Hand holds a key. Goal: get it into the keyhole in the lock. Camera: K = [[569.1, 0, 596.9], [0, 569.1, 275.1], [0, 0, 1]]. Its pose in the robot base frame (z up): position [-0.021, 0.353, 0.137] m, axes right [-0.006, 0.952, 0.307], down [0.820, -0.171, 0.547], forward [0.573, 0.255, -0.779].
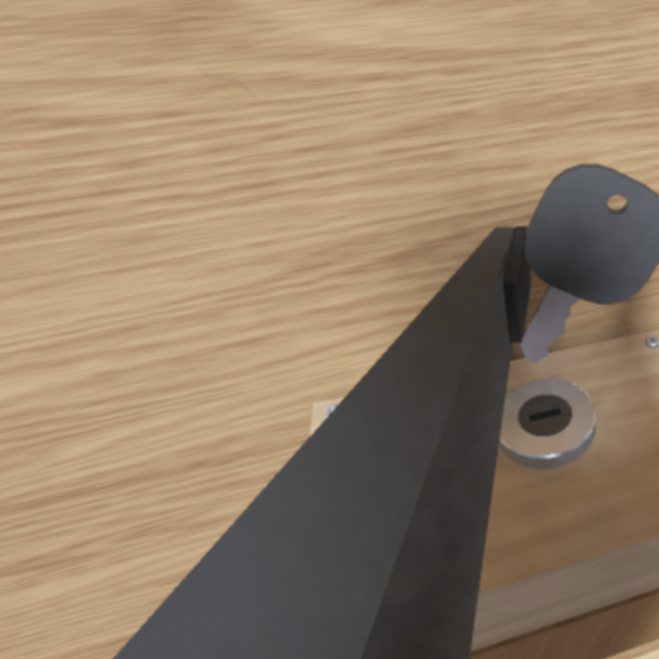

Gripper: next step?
Tilt the key's back end 28.3° left and 5.5° towards the camera, pivoting on its tip. Turn it 17.9° counterclockwise, as seen from its back end. Move the key 2.2 mm right and 4.6 mm away from the camera. Then guide it straight in.

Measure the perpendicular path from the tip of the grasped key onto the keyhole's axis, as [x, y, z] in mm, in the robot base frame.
[0.0, 2.9, -4.2]

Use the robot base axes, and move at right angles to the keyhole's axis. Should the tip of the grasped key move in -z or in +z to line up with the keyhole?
-z

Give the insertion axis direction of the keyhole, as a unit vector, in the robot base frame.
[1.00, 0.01, 0.00]

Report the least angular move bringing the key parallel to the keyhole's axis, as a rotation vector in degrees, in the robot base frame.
[0, 0, 29]
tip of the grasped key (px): (531, 358)
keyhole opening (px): (545, 414)
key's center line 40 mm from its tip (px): (614, 206)
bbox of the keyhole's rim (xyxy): [528, 407, 561, 422]
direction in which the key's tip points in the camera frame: [-0.46, 0.81, 0.38]
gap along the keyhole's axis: 24.2 mm
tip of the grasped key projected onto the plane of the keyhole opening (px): (537, 429)
